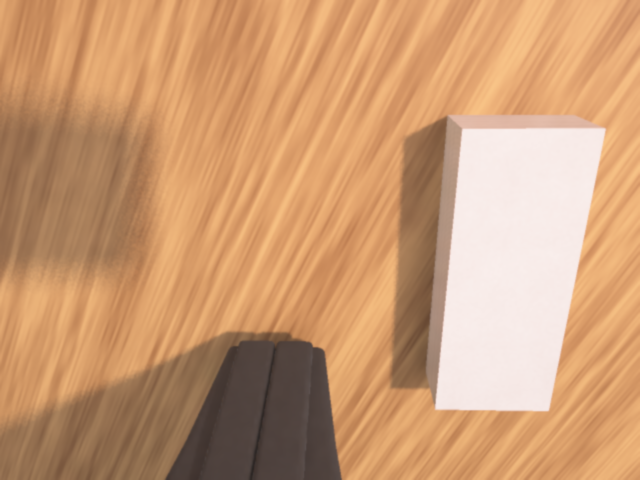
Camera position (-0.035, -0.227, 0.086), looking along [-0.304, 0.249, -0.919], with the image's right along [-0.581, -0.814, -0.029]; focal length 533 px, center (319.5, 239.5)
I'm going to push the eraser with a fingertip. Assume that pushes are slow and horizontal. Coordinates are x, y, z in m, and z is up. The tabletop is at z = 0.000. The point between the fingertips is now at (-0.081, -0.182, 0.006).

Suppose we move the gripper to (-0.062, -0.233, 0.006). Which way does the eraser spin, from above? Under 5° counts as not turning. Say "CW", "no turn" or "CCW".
CW
